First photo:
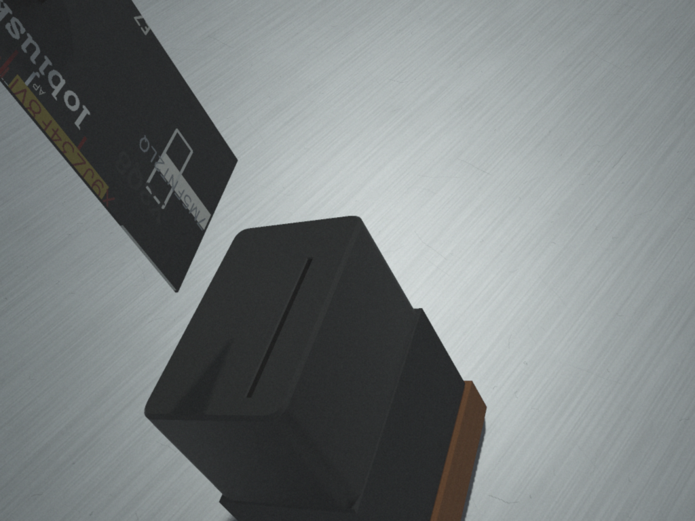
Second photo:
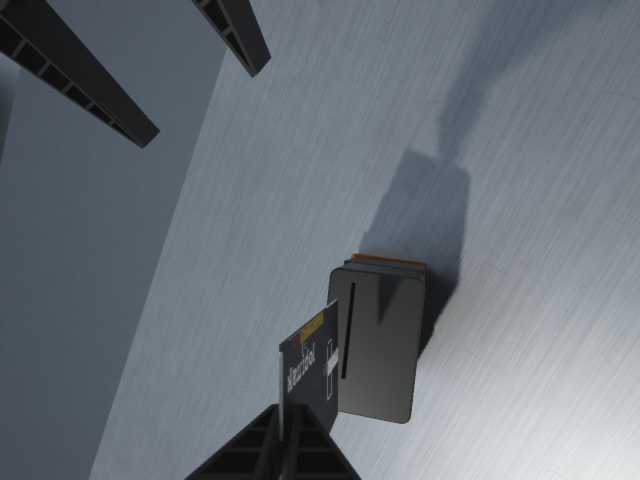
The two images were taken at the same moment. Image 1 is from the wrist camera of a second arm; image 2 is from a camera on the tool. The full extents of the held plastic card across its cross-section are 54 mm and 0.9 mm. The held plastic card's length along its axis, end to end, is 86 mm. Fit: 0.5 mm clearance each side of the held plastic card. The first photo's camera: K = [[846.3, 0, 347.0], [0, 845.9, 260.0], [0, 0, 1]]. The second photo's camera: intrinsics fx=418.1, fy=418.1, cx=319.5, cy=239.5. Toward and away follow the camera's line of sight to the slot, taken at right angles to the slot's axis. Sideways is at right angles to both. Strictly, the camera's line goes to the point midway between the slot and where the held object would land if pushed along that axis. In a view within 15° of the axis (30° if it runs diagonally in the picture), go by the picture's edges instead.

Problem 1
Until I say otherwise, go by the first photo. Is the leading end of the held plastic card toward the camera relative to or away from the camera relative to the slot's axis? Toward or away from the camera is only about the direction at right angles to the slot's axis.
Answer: away
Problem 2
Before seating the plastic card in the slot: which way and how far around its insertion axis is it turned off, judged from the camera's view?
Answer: counterclockwise 6°
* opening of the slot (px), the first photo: (280, 322)
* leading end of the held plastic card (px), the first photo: (209, 222)
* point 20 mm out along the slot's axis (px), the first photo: (249, 280)
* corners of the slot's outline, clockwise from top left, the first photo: (306, 259), (311, 259), (251, 395), (246, 395)
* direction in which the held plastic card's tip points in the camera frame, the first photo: [0.42, 0.68, 0.60]
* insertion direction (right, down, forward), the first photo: [0.42, 0.68, 0.60]
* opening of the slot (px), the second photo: (348, 330)
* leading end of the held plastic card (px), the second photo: (337, 356)
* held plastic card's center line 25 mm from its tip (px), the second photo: (326, 372)
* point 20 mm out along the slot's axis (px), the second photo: (342, 339)
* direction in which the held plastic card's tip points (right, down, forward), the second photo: [0.22, -0.01, 0.98]
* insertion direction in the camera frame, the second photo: [0.22, -0.01, 0.98]
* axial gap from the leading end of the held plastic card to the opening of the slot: 42.1 mm
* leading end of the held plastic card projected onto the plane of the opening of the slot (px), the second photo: (350, 335)
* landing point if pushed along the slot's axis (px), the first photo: (279, 317)
